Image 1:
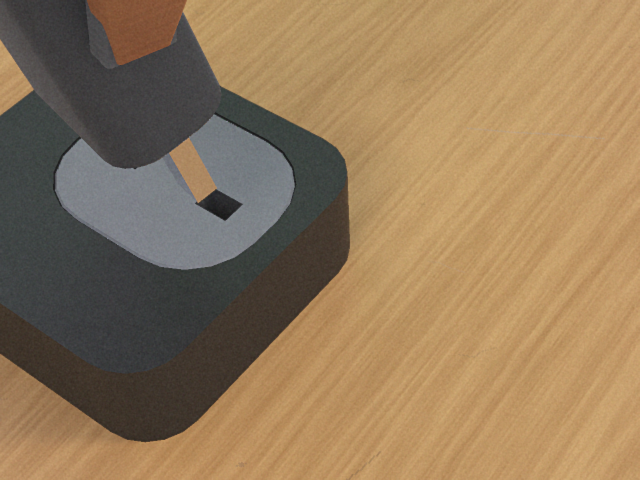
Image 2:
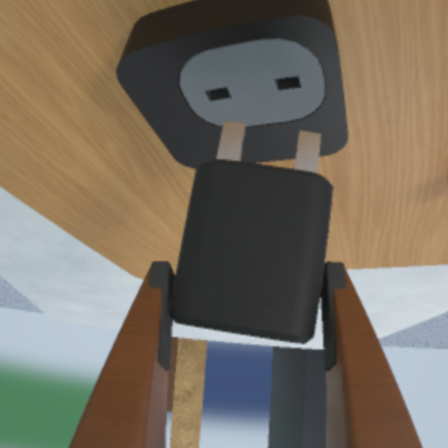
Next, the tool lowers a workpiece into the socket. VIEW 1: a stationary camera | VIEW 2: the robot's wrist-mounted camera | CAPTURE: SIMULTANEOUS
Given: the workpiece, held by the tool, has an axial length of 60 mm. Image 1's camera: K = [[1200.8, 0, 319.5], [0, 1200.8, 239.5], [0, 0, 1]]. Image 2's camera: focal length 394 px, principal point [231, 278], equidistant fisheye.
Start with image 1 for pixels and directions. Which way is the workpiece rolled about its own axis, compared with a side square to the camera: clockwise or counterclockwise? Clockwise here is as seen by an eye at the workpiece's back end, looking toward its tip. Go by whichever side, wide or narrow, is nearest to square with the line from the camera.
counterclockwise

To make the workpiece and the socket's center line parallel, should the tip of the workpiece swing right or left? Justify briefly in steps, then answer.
Tip at [164, 156]
30 mm back along its center line: [90, 30]
If it were straight, that would be at [137, 18]
The difference has a component of 48.6 px left
At about 6.61 px/mm, that's 48.6 / 6.61 = 7.4 mm
Its back end leans asin(7.4 / 30) = 14° that way, so its tip points right
So: left

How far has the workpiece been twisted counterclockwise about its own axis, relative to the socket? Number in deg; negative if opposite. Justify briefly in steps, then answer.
Across its tip, its midline runs from [155, 163] to [173, 149]
Matched to the socket, that would run from [157, 164] to [172, 148]
So it's rolled about 15° clockwise
So: -15

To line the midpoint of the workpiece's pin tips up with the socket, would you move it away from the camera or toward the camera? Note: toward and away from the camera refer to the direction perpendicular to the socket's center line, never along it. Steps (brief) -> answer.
Image 1: tip at [164, 156], socket at [173, 178]
Image 2: tip at [272, 128], socket at [252, 88]
Let g be the gap along the axis, d the offset away from image 1's camera, and s the offset to the right in image 1
s ≈ -0.8 mm
In image 1 it looks 3.9 mm out along the axis: 0.7 g + 0.71 d = 3.9
In image 2 it looks 11.6 mm out along the axis: 0.68 g - 0.29 d - 0.67 s = 11.6
Solving: g = 13.1 mm, d = -7.4 mm
So: away
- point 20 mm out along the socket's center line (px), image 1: [158, 97]
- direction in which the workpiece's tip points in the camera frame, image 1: [0.28, 0.59, 0.76]
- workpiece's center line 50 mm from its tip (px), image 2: [246, 298]
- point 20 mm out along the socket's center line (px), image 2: [250, 137]
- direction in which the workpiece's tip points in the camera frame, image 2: [0.16, -0.98, 0.11]
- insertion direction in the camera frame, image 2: [0.06, -0.94, 0.33]
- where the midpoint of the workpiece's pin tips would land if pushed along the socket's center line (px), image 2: [272, 97]
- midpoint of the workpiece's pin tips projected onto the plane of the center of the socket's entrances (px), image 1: [174, 207]

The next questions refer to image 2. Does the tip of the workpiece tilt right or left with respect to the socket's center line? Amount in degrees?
right, 6°

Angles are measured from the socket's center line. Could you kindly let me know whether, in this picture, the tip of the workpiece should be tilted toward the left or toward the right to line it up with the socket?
The tip should be tilted toward the left.
